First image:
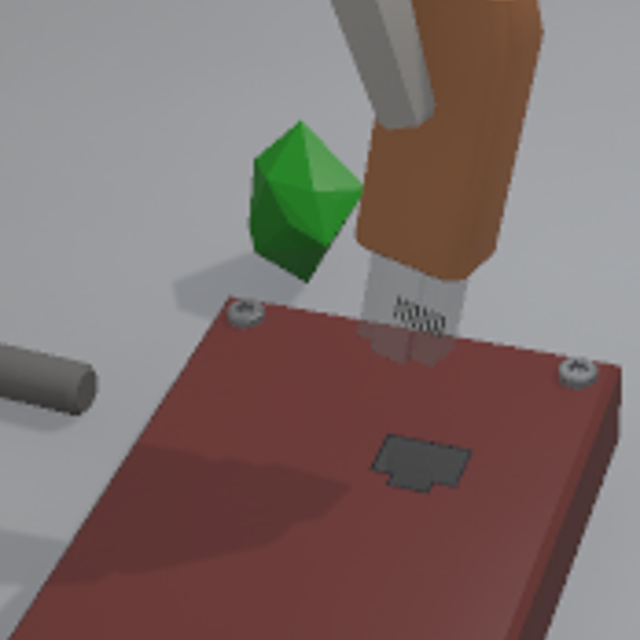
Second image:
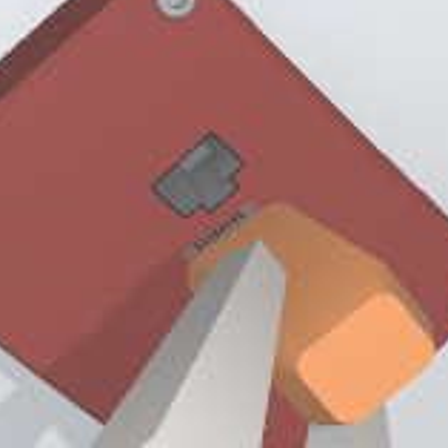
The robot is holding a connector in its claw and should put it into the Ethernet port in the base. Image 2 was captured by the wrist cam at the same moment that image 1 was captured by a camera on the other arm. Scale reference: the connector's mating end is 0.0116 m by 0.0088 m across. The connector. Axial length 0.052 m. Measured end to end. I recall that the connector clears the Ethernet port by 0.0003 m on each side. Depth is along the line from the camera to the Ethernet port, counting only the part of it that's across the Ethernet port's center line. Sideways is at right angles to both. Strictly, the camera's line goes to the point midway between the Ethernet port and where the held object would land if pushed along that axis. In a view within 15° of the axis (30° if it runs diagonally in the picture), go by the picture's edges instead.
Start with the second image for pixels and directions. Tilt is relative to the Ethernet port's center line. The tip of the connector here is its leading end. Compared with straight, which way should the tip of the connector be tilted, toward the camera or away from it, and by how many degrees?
Toward the camera, 13°
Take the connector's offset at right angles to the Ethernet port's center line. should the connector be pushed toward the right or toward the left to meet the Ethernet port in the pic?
toward the right
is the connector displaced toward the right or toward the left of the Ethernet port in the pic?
toward the left
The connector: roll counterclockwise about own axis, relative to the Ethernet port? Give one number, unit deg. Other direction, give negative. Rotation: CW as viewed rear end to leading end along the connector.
-10
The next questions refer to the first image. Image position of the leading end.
(405, 341)
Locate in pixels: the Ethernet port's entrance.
(421, 460)
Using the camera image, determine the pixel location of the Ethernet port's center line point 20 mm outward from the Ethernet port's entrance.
(414, 353)
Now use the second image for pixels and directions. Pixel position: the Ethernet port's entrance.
(198, 175)
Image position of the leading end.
(229, 245)
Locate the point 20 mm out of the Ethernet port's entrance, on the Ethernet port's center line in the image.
(232, 234)
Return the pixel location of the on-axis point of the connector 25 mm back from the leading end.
(283, 291)
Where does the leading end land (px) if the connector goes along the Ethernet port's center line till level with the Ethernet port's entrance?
(191, 181)
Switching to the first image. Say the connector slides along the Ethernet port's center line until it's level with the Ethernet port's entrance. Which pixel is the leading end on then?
(413, 458)
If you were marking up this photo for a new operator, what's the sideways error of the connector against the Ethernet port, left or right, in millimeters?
Left, 1 mm
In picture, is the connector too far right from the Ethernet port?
No
